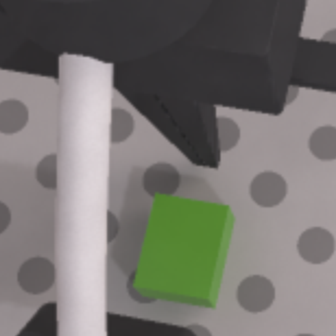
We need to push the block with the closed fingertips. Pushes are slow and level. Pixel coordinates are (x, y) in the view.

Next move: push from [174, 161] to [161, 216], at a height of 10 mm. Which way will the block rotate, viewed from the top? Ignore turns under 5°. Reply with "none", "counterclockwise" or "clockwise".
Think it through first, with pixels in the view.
In the view, it goes mostly down.
The center of mass is at [185, 251].
The push's line passes left of the center of mass.
Pushing down, left of the center of mass, turns it counterclockwise.
Answer: counterclockwise
